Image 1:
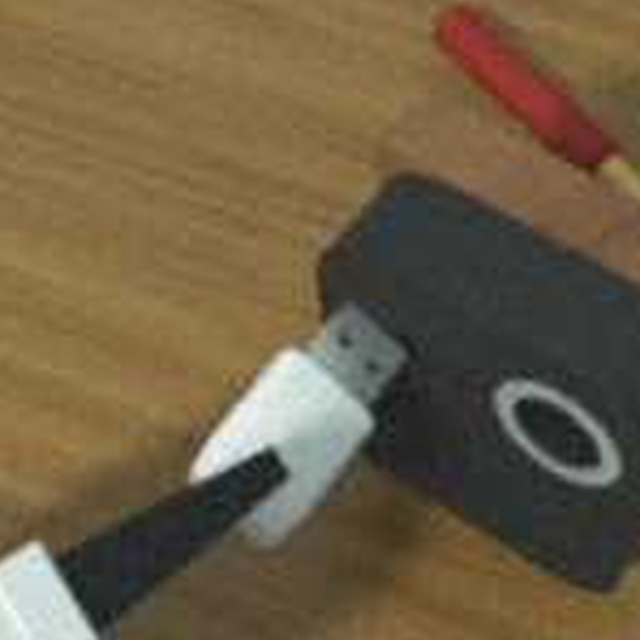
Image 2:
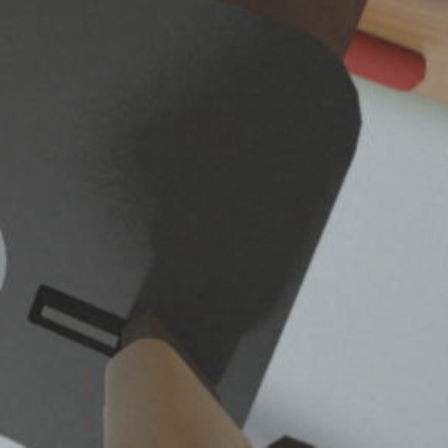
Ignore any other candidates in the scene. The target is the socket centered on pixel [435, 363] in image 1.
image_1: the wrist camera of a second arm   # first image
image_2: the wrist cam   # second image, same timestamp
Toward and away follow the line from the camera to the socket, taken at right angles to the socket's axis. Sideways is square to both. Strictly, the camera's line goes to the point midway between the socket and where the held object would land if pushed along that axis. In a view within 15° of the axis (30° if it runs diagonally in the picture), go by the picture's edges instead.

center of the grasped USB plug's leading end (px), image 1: (373, 331)
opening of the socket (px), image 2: (81, 322)
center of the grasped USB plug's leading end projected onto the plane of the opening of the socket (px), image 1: (375, 329)

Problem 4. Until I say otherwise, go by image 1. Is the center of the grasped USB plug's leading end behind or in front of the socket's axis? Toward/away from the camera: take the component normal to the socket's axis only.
behind
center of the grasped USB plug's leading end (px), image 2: (168, 359)
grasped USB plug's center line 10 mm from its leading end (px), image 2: (176, 403)
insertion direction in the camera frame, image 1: [0.58, -0.64, 0.50]

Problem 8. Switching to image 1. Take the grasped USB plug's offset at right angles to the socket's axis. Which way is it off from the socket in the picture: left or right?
Left

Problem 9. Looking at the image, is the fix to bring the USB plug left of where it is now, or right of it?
The fix is to bring it right.

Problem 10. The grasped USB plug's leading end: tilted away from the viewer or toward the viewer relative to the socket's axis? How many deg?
0.9° away

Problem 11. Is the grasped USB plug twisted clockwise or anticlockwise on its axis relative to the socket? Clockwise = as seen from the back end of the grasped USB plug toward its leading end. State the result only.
clockwise

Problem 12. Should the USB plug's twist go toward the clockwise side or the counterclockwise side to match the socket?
counterclockwise
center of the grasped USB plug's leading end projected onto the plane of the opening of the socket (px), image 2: (168, 357)
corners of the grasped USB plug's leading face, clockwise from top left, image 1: (337, 308), (349, 299), (409, 353), (397, 361)
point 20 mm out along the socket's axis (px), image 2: (82, 415)
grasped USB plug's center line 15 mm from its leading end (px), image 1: (315, 404)
